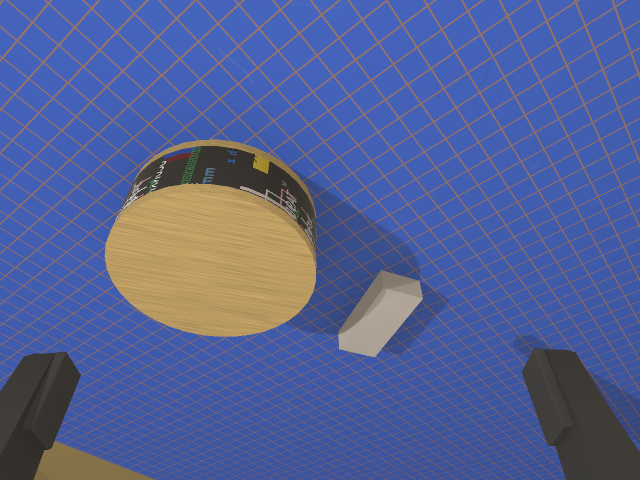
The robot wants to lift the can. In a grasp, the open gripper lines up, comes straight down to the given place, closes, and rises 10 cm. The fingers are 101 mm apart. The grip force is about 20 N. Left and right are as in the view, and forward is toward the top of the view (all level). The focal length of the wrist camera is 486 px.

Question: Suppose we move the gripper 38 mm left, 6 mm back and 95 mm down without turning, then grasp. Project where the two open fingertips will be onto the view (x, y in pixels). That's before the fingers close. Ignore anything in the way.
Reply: (70, 153) and (340, 151)

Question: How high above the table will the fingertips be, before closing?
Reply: 16 mm

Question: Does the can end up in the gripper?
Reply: No

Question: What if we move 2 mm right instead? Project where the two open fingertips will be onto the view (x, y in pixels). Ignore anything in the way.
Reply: (82, 362) and (533, 359)

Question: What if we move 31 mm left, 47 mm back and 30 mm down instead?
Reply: (63, 364) and (365, 362)

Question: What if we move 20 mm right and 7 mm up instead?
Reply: (156, 389) and (628, 385)

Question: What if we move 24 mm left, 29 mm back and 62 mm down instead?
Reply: (99, 258) and (381, 256)
